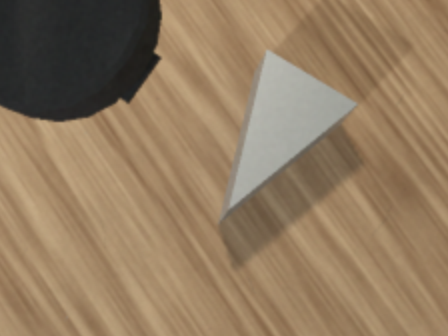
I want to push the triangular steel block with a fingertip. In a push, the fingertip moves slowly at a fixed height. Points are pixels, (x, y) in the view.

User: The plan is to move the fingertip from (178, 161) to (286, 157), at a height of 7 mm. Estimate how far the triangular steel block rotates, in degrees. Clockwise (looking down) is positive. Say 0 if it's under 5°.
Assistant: -44
